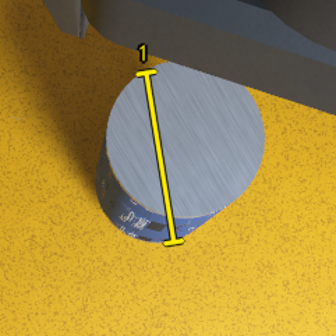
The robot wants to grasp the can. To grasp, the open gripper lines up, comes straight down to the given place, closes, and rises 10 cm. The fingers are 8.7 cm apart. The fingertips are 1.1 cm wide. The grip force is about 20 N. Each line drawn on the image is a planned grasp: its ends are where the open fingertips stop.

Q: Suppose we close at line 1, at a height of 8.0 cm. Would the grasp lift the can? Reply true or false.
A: true
